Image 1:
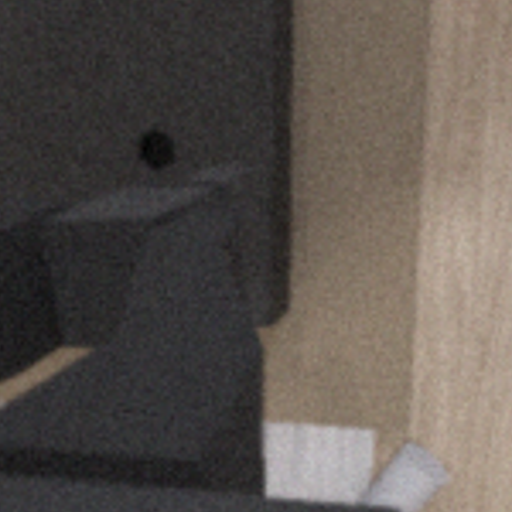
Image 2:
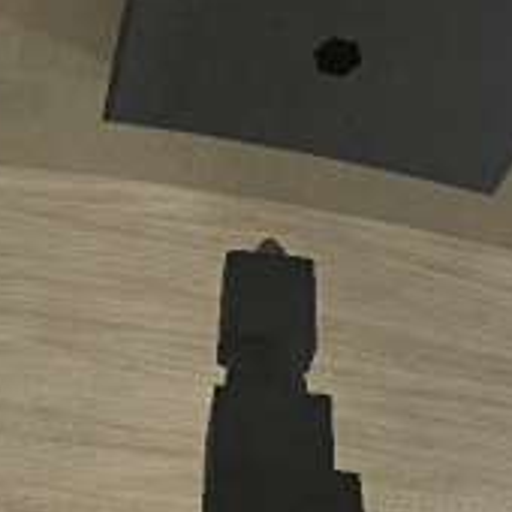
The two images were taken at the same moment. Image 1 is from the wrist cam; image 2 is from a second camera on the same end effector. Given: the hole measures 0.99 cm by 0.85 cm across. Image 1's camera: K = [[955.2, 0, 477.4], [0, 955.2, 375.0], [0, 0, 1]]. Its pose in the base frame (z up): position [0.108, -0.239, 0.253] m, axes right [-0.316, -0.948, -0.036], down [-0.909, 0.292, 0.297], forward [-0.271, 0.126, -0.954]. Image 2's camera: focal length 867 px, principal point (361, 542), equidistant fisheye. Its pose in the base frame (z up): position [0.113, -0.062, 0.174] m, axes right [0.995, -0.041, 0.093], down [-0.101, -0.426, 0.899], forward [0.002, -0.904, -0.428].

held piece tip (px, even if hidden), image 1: (244, 201)

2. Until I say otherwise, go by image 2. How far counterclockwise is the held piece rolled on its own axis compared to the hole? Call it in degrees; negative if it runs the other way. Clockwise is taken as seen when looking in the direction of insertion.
5.9
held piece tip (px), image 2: (268, 243)
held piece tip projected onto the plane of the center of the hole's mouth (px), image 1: (275, 186)

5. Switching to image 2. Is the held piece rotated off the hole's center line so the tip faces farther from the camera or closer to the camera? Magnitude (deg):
farther, 1.2 deg

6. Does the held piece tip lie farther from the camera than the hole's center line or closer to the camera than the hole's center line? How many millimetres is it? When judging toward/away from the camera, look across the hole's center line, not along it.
farther, 23.6 mm
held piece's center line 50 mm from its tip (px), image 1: (158, 254)
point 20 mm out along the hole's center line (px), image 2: (346, 116)
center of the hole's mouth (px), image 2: (337, 57)
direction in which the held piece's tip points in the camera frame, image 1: [0.04, -0.34, 0.94]
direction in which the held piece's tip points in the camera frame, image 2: [-0.05, -0.89, 0.45]
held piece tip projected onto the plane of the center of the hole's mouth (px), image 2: (265, 156)
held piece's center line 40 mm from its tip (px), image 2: (265, 414)
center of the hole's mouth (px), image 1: (156, 149)
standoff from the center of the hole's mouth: 26.8 mm

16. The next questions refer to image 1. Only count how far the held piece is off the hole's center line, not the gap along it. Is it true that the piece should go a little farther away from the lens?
Yes

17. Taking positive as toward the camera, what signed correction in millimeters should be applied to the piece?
-23.8 mm

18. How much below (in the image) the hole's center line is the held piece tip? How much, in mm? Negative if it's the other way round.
15.7

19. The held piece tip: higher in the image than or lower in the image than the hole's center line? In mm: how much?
lower, 15.7 mm
